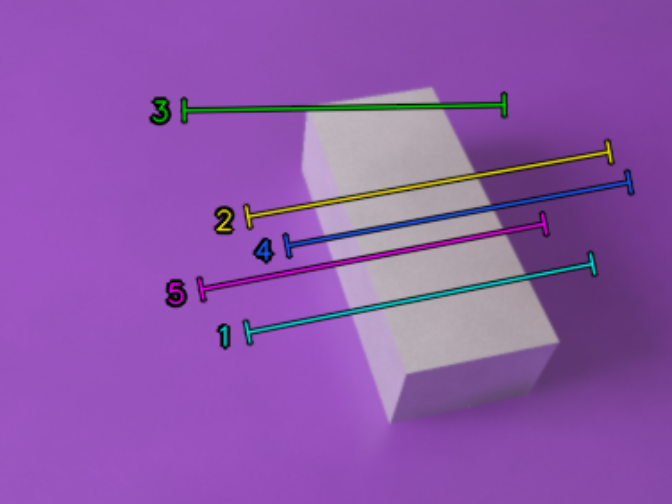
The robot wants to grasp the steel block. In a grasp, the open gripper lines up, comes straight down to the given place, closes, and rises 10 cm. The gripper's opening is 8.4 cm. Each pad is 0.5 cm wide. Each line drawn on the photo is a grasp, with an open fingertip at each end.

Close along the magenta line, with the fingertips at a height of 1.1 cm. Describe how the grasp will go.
It's held firmly, and lifts cleanly.
